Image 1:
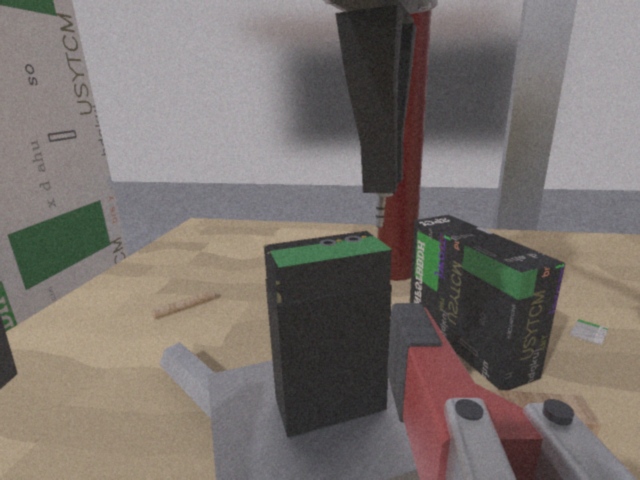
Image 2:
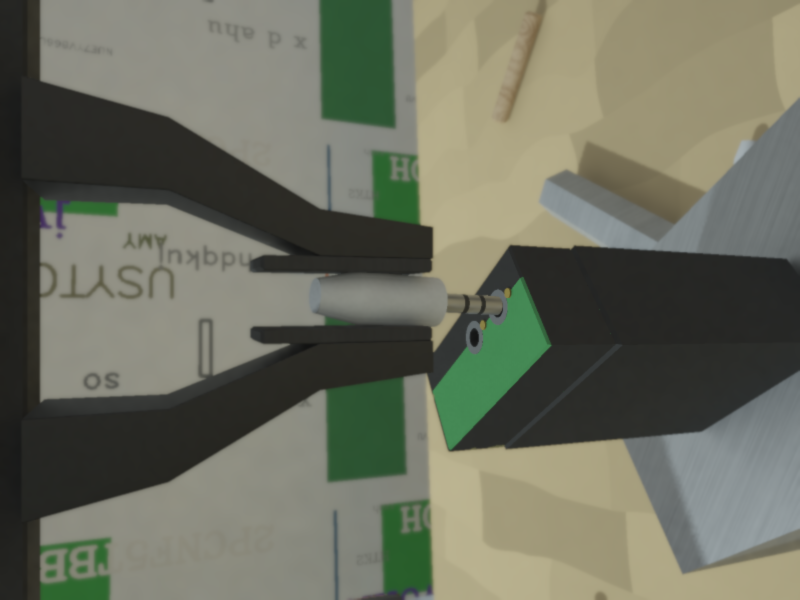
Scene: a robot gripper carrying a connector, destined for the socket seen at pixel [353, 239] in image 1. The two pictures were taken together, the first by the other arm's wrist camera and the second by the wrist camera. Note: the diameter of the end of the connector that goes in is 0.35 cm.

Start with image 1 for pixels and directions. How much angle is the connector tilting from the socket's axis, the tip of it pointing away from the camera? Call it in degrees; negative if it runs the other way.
-1
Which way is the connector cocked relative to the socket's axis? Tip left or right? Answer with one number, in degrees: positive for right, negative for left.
-4
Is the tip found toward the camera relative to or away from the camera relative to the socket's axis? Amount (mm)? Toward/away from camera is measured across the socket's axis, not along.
toward, 1.8 mm
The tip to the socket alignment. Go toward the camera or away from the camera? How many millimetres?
away, 1.8 mm
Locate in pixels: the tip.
(378, 226)
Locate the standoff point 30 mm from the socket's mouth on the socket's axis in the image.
(353, 169)
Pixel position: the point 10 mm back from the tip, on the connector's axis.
(380, 203)
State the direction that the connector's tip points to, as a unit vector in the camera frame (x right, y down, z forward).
[-0.05, 0.94, 0.35]
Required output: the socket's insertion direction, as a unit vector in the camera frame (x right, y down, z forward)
[0.03, 0.93, 0.36]
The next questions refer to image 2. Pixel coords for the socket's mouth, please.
(497, 307)
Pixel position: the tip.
(499, 305)
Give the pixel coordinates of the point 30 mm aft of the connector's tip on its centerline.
(350, 297)
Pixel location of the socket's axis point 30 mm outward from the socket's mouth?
(360, 305)
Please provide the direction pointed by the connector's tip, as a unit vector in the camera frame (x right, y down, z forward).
[0.89, 0.05, 0.46]
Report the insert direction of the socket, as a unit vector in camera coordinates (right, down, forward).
[0.92, 0.02, 0.39]
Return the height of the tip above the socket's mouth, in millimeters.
6.4 mm
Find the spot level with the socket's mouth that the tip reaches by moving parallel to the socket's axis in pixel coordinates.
(527, 306)
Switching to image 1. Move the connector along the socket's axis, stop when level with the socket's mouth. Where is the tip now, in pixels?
(378, 240)
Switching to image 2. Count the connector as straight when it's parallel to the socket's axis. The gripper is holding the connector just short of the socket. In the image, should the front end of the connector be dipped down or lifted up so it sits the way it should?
up
